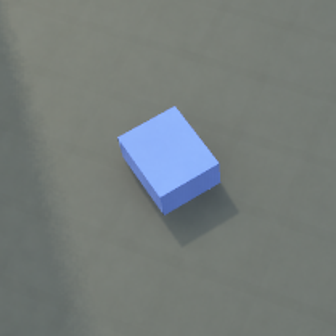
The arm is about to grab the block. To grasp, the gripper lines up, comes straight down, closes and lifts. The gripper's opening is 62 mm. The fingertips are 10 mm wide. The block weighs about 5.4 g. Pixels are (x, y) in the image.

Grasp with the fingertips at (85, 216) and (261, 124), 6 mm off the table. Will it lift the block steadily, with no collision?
Yes.
